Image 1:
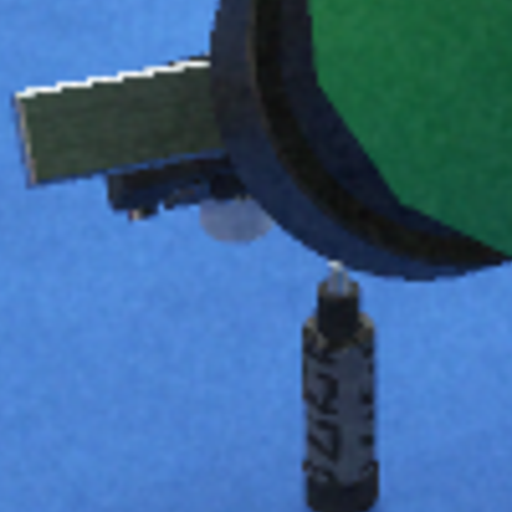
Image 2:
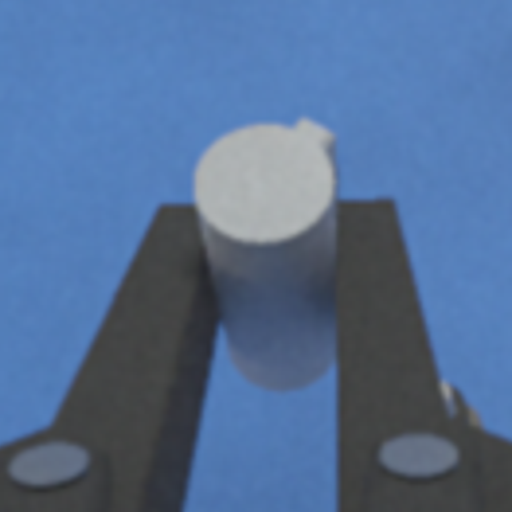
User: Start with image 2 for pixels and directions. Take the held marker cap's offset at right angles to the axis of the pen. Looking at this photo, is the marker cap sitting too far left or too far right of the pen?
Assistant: It's sitting too far left.
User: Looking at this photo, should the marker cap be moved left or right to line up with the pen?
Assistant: It should be moved right.
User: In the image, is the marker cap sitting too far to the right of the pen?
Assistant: No
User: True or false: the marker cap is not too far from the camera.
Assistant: False
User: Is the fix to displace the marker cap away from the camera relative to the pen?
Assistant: No
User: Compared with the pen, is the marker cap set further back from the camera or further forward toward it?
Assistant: Further back
